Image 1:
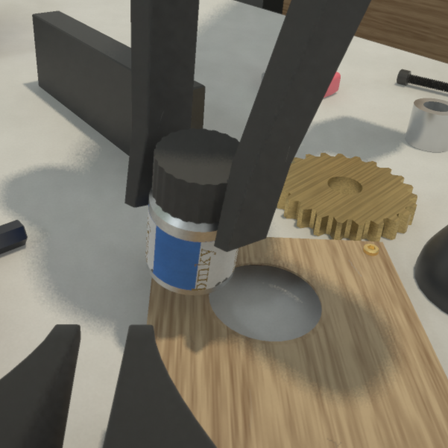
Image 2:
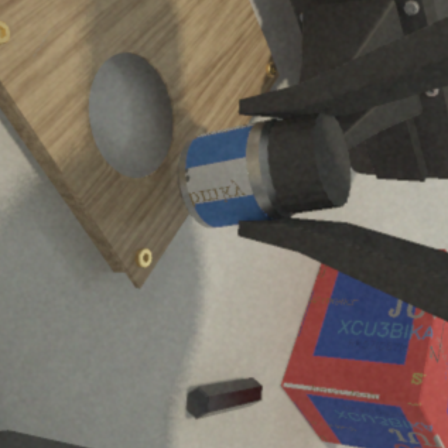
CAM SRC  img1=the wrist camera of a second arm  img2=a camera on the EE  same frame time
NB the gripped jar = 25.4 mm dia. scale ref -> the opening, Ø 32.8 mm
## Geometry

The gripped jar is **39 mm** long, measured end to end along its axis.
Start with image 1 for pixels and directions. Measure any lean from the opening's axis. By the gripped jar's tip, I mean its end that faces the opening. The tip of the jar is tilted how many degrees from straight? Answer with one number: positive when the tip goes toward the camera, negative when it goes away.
-6°
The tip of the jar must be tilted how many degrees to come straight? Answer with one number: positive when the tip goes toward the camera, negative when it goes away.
+6°
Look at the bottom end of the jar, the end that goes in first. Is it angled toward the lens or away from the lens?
away
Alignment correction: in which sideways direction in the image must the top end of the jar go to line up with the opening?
Left
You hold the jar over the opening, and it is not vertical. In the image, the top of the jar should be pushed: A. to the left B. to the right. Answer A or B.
A
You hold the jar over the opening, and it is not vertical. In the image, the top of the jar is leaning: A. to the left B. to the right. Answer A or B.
B
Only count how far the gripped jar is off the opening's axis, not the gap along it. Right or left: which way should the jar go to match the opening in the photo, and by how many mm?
Right, 22 mm
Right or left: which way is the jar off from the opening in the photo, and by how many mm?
Left, 22 mm
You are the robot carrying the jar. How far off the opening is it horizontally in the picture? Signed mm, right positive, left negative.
-22 mm
